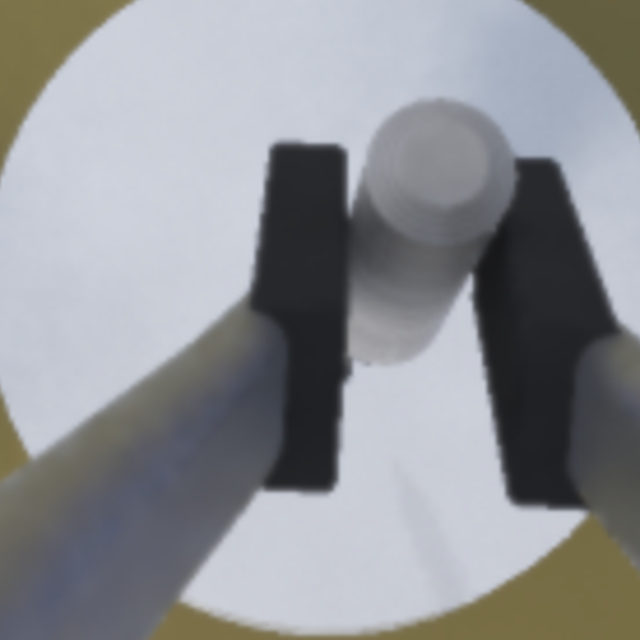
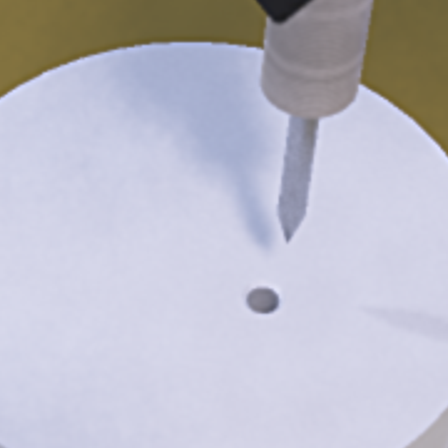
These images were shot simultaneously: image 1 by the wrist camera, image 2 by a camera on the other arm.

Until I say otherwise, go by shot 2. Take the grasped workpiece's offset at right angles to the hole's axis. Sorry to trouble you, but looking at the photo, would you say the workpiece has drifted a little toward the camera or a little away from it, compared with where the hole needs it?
away

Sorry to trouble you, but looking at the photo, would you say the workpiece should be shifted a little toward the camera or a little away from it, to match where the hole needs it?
toward

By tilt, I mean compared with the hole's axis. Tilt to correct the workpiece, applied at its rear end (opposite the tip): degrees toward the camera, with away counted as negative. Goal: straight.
2°

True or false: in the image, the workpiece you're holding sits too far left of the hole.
False

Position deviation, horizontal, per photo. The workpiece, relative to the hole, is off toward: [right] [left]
Right
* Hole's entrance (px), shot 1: (334, 364)
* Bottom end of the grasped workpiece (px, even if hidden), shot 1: (363, 357)
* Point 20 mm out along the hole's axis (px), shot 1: (340, 327)
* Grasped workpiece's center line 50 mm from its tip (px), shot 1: (418, 225)
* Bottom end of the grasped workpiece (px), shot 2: (287, 240)
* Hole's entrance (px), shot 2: (263, 297)
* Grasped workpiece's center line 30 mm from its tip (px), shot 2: (317, 25)
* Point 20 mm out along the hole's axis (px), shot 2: (278, 175)
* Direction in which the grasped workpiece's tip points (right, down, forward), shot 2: [0.00, 0.57, 0.82]
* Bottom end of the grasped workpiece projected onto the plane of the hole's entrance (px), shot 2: (281, 286)
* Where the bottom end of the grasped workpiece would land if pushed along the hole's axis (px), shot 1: (360, 371)

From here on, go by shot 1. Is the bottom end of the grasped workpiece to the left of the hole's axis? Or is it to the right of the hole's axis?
Right

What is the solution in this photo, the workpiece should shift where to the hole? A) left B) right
A
